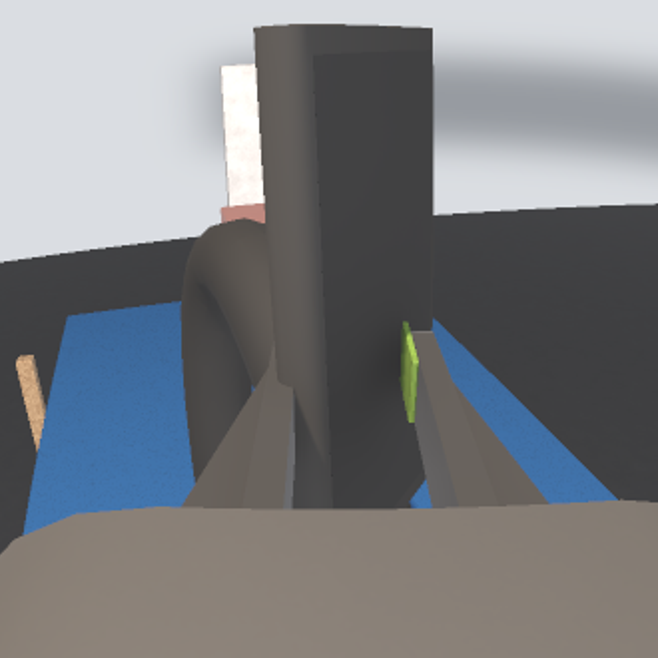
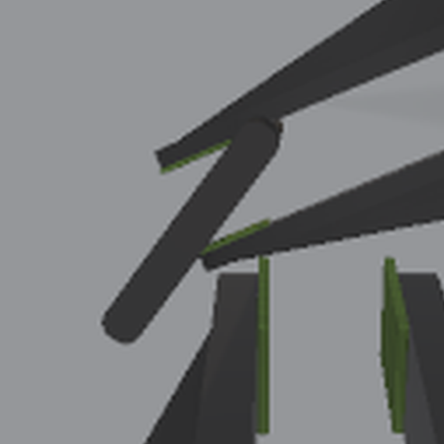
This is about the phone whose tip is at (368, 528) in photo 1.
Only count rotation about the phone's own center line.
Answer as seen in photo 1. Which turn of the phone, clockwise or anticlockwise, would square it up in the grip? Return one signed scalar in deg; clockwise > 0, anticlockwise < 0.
-30
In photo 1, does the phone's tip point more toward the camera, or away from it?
away
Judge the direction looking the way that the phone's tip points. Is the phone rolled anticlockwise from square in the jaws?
no
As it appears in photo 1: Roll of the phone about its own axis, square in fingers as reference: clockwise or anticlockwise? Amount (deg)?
clockwise, 30°
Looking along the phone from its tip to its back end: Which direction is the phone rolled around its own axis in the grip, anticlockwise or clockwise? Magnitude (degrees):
anticlockwise, 30°
